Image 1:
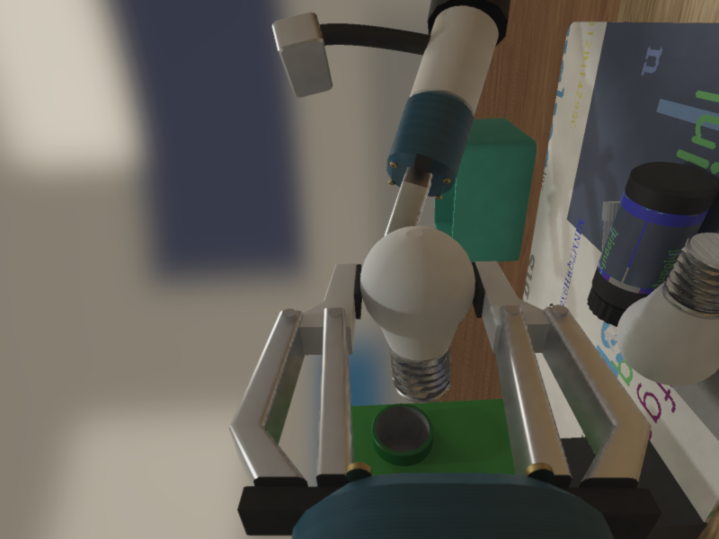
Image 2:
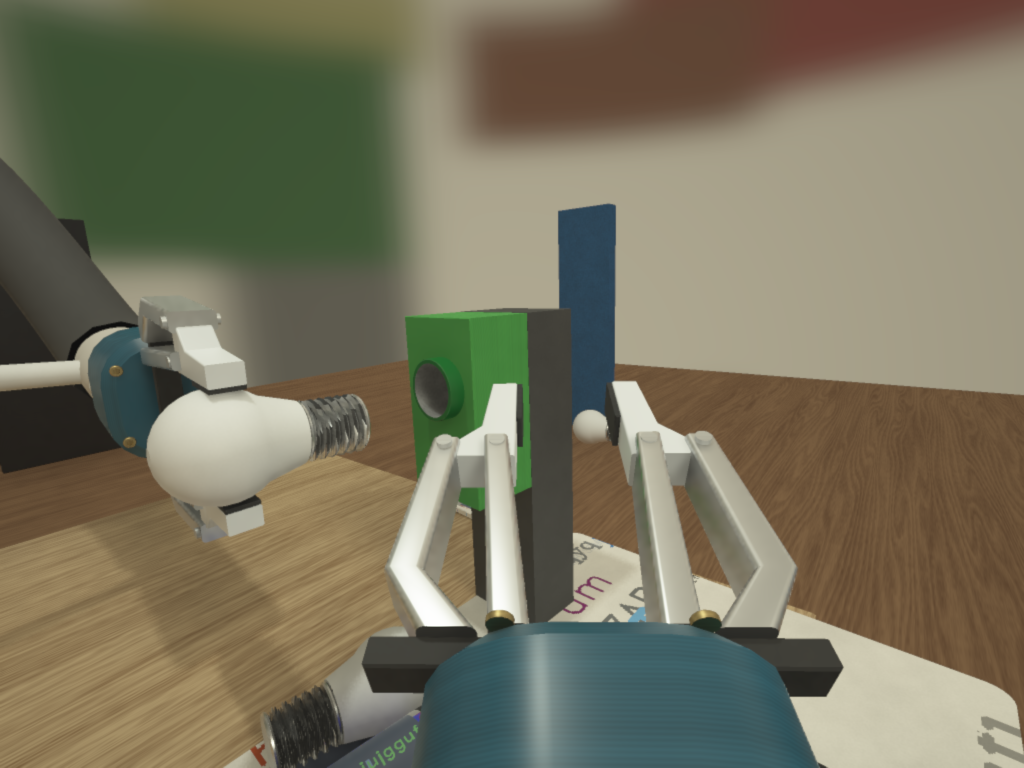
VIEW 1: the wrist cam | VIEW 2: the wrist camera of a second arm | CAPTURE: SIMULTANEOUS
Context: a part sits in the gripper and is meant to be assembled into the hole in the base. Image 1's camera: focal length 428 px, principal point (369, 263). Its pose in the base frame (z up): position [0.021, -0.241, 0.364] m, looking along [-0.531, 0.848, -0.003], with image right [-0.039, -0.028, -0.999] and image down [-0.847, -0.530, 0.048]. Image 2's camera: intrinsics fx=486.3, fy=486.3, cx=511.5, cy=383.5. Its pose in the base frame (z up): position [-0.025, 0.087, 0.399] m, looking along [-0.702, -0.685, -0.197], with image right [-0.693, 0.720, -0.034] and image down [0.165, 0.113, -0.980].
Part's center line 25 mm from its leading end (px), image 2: (299, 432)
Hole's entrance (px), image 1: (402, 427)
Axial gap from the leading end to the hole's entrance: 37.6 mm
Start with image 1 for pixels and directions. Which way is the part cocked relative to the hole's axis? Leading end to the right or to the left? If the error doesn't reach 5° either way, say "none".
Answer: none
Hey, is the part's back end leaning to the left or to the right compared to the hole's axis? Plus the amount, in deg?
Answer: 3° left
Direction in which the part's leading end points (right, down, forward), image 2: [0.69, -0.11, 0.71]
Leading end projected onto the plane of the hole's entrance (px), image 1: (419, 435)
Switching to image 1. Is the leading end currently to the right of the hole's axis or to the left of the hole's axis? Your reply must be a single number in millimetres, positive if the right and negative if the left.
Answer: 8.6
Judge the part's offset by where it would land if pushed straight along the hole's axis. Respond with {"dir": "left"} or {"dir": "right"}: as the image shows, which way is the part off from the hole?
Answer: {"dir": "right"}
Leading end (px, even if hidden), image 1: (421, 381)
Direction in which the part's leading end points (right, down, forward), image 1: [0.10, 0.84, 0.53]
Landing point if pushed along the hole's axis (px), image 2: (426, 405)
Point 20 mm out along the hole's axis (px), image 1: (402, 400)
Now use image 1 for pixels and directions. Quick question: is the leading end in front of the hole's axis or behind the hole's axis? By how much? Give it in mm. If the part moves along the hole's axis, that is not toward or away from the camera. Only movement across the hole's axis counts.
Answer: 3.6 mm in front
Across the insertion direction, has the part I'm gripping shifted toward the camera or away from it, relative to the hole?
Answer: It has shifted toward the camera.
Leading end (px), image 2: (356, 422)
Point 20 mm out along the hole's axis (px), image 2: (395, 398)
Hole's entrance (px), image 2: (430, 390)
